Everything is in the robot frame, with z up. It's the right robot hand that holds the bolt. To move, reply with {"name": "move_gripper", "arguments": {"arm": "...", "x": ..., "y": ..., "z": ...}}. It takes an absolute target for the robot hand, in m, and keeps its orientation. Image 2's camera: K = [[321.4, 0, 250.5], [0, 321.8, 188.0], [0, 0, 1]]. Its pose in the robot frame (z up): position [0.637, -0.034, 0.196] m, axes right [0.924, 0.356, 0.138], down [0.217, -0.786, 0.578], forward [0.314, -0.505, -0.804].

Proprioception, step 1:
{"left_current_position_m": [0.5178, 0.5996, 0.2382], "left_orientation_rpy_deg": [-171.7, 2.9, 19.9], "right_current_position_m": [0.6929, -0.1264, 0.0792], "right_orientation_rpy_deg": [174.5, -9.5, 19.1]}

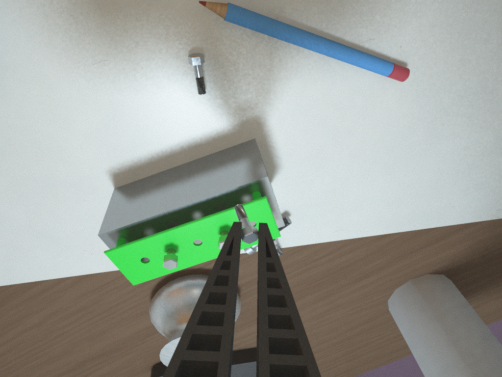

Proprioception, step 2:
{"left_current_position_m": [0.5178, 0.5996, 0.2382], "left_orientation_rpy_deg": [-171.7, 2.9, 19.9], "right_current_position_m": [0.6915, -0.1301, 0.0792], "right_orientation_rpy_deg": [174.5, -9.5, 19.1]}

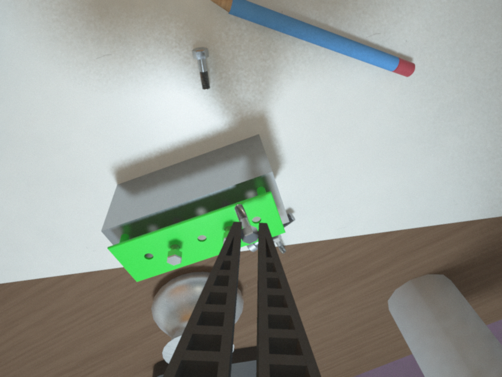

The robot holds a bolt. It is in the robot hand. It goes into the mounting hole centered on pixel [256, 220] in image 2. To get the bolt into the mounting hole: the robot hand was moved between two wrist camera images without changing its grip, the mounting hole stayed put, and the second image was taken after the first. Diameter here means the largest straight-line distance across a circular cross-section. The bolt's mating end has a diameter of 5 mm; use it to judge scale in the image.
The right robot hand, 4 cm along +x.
{"name": "move_gripper", "arguments": {"arm": "right", "x": 0.7315, "y": -0.1301, "z": 0.0792}}

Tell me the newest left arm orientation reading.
[-171.7, 2.9, 19.9]

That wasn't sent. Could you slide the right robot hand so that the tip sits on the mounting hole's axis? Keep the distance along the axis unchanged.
{"name": "move_gripper", "arguments": {"arm": "right", "x": 0.7056, "y": -0.1382, "z": 0.0792}}
